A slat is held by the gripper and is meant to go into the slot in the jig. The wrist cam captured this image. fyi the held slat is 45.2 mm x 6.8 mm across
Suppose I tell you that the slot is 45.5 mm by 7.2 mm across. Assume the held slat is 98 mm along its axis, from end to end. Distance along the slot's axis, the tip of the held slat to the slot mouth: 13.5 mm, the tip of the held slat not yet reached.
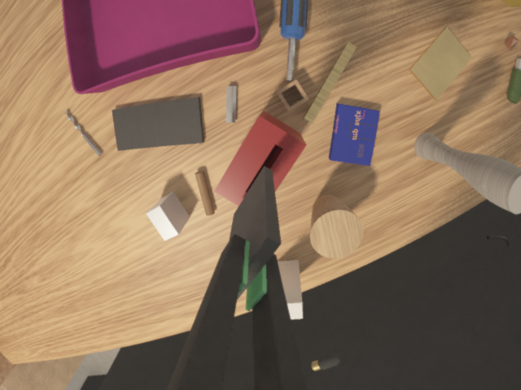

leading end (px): (252, 192)
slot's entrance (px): (263, 171)
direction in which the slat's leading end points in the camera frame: [0.00, -0.39, 0.92]
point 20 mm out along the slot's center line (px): (262, 178)
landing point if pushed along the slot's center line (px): (253, 186)
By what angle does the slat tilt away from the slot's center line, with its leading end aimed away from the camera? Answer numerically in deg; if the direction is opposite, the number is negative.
-1
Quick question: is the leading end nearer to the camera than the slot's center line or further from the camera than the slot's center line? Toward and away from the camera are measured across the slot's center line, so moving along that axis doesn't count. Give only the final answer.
further
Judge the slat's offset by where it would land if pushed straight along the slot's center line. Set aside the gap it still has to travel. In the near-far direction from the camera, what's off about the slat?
It's too far from the camera.
